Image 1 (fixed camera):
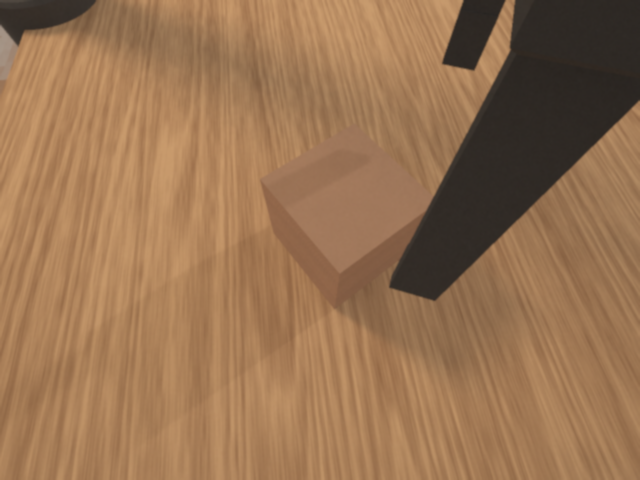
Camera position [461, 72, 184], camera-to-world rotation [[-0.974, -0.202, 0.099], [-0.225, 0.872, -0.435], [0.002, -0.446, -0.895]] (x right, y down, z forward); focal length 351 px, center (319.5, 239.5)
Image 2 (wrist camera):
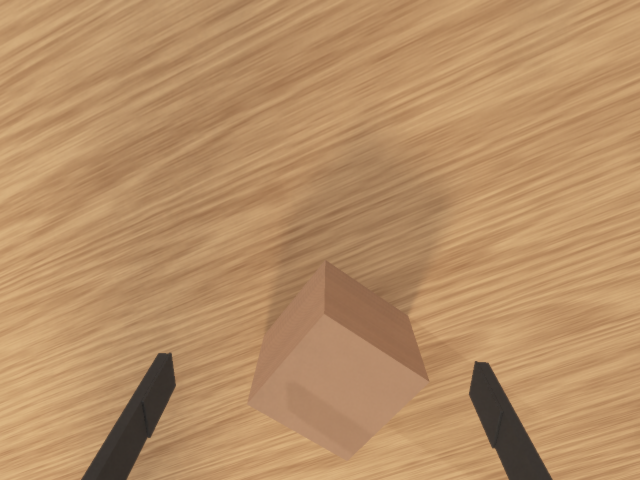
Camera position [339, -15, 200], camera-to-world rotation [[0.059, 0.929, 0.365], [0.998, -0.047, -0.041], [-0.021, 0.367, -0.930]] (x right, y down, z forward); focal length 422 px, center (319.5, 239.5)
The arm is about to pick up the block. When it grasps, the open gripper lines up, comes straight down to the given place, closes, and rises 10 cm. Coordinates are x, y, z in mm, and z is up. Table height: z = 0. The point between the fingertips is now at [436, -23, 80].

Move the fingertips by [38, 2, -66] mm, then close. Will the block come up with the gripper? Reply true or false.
true
